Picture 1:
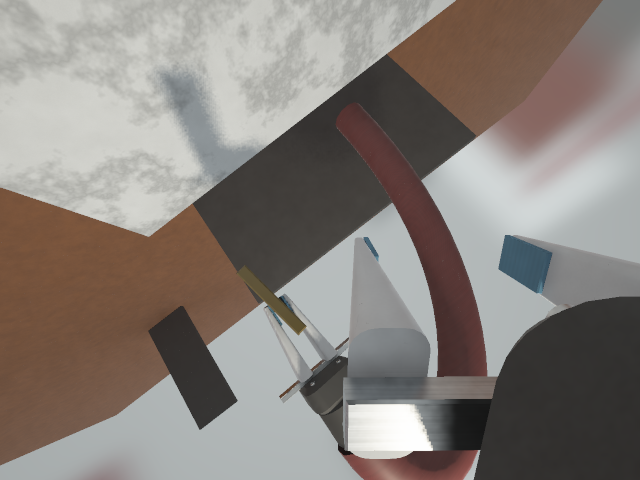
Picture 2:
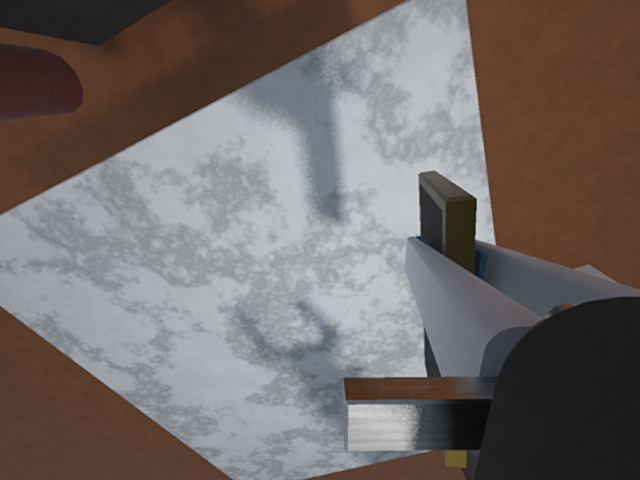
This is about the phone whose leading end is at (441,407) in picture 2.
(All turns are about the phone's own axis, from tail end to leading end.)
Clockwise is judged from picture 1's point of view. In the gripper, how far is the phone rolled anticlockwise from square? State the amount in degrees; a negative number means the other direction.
11
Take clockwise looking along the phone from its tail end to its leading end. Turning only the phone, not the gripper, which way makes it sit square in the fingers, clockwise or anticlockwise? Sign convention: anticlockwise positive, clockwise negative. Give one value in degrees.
11
